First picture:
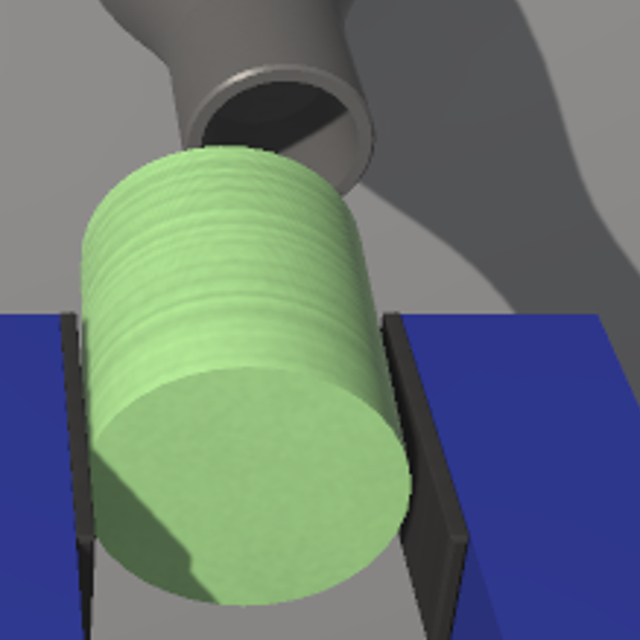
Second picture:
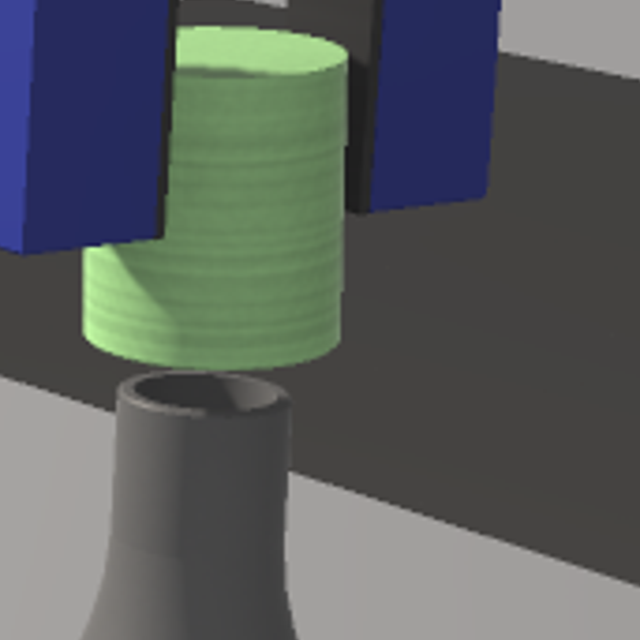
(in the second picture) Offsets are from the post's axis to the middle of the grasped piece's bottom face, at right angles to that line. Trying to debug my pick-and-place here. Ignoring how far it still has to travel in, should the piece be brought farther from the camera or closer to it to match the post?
Farther
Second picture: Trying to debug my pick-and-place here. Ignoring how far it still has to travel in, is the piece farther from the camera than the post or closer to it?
Closer
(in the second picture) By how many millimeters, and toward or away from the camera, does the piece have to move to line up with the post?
7.4 mm away from the camera.
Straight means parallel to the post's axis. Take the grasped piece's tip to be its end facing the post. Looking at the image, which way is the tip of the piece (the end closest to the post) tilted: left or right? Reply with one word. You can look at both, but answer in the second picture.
right
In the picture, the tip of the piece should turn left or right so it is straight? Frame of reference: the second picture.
left
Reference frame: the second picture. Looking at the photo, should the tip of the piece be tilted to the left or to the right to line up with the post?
To the left.
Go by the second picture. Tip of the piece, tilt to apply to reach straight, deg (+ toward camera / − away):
2°
